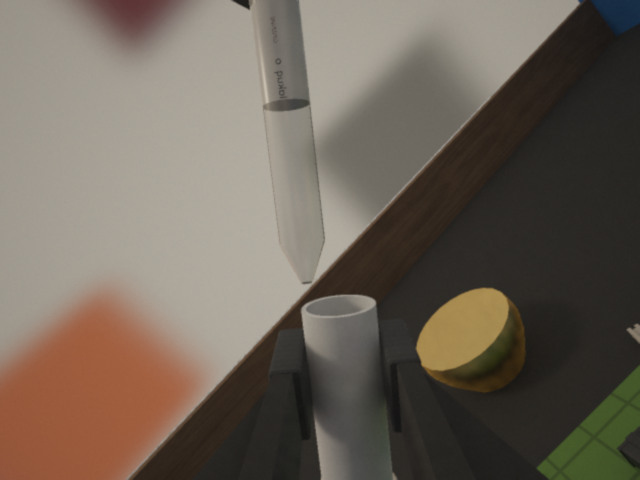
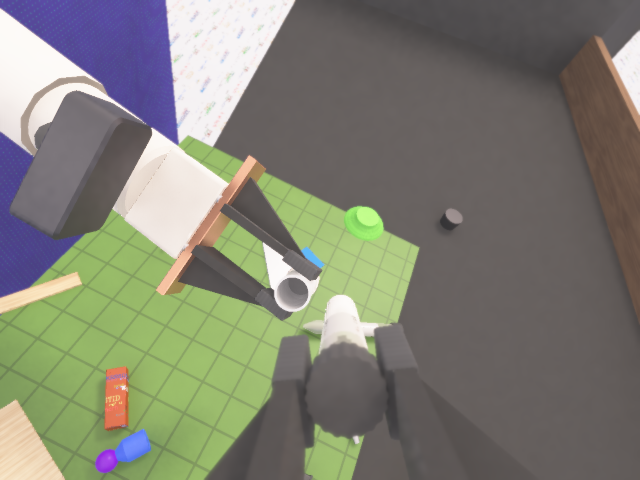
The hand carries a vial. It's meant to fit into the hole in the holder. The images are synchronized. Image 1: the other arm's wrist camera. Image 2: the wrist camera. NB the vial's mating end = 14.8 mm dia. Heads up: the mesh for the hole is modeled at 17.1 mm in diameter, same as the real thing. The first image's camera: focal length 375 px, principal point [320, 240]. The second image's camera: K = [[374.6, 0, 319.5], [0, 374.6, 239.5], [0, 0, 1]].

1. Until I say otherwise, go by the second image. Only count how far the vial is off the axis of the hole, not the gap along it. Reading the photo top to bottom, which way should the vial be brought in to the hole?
Toward the top
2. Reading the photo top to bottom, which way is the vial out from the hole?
Toward the bottom
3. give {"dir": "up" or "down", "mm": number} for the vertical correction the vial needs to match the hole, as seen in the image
{"dir": "up", "mm": 5.8}
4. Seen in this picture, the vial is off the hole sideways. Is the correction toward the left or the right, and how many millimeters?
Toward the left, 25.4 mm
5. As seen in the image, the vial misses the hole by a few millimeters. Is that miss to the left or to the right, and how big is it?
To the right, 25.4 mm
